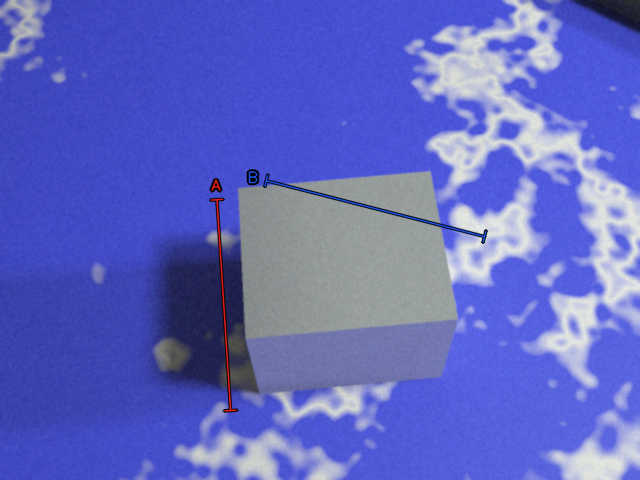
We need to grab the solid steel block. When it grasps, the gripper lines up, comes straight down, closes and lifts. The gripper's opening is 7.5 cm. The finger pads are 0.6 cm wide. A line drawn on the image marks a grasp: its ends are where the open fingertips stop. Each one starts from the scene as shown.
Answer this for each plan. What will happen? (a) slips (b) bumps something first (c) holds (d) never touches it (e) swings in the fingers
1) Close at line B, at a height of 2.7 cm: a
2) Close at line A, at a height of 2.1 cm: d
